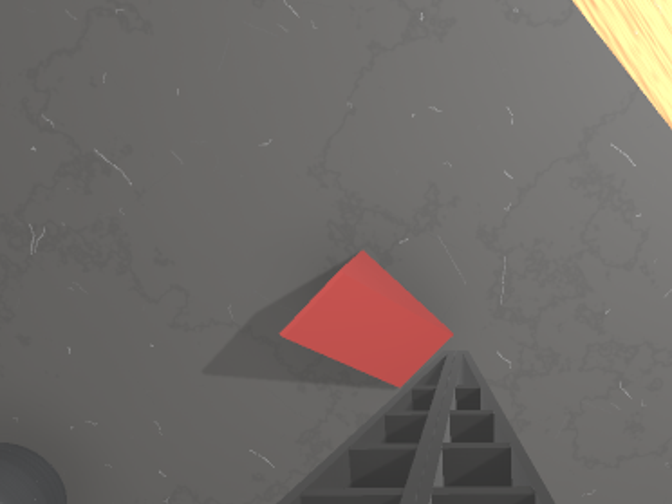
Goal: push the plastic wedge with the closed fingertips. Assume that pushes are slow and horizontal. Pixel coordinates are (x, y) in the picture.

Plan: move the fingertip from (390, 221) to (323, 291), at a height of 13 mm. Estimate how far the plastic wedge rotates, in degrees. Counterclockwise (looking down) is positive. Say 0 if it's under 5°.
41
